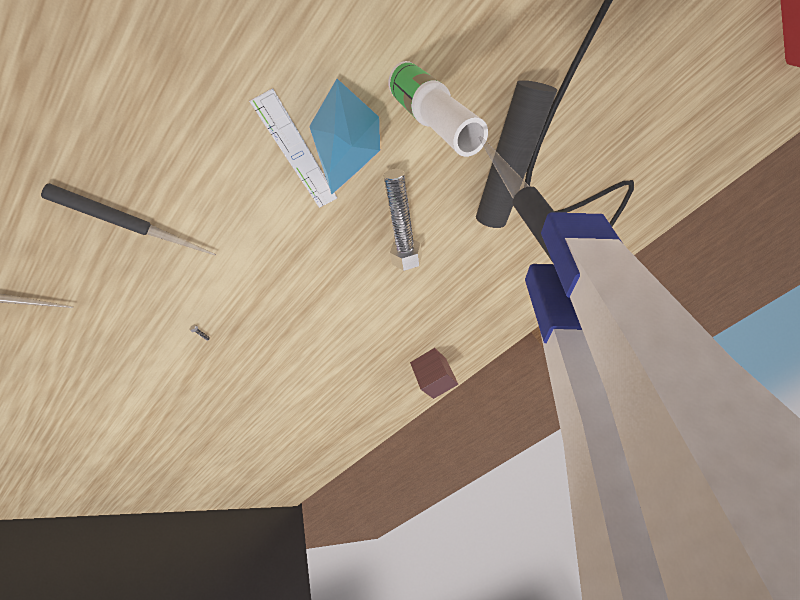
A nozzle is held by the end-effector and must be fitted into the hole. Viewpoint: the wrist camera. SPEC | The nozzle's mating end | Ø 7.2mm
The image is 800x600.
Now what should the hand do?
Swing the nozzle's back end 7.7° up in the image, pivoting on its tip. Shift the nozzle 2.5 mm down in the image. Then push it straight in.

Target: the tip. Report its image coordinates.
[480, 137]

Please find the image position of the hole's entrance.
[470, 137]

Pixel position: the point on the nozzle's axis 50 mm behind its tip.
[531, 206]

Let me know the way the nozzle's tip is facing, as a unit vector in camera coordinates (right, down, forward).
[-0.23, -0.77, 0.59]

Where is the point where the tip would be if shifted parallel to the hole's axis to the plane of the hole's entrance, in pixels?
[474, 132]

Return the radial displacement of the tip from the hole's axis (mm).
2.5 mm
